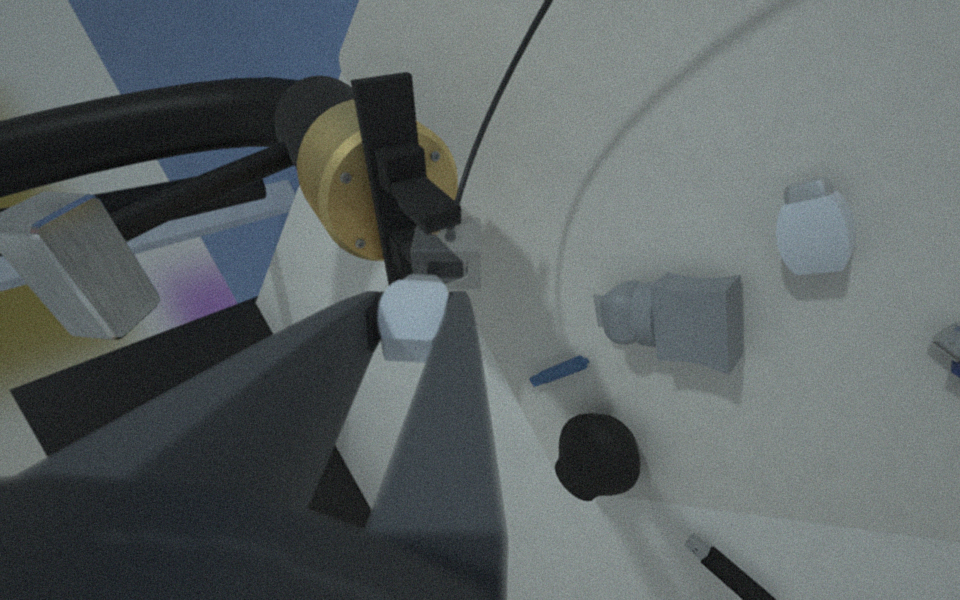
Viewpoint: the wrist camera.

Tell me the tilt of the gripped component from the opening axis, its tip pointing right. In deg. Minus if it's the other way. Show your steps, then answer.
Tip at (424, 281)
30 mm back along its center line: (410, 341)
If it were straight, that would be at (413, 342)
The difference has a component of 3.6 px left
At about 3.33 px/mm, that's 3.6 / 3.33 = 1.1 mm
Its rear end leans asin(1.1 / 30) = 2° that way, so its tip points right
=> 2

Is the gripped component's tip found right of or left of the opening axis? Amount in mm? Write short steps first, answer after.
Tip at (424, 281), opening at (446, 271)
Gap along the axis ≈ 11.5 mm
Pushed straight in, it lands at (427, 262)
Its miss has a component of 20.6 px left
Scale that way ≈ 2.65 px/mm
Offset = 20.6 / 2.65 = 7.8 mm
=> left, 7.8 mm

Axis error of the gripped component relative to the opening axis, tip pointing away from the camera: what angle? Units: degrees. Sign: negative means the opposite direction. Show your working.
Tip at (424, 281)
30 mm back along its center line: (410, 341)
If it were straight, that would be at (413, 342)
The difference has a component of 1.4 px closer to the camera
At about 2.25 px/mm, that's 1.4 / 2.25 = 0.6 mm
Its rear end leans asin(0.6 / 30) = 1° that way, so its tip points farther from the camera
=> 1

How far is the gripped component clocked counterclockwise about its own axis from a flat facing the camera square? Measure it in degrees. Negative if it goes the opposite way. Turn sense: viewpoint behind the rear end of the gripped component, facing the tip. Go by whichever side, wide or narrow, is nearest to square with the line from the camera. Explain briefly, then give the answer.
Across its tip, its midline runs from (407, 280) to (440, 282)
Square to the camera, that would run from (407, 277) to (440, 285)
So it's rolled about 13° counterclockwise
=> 13

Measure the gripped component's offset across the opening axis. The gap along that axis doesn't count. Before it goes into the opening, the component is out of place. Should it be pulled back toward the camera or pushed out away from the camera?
Pushed out

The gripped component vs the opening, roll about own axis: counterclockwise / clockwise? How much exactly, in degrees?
clockwise, 3°

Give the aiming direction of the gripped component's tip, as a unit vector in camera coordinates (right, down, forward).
[0.03, -0.64, 0.77]

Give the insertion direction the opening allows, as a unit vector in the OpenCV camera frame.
[0.00, -0.66, 0.75]
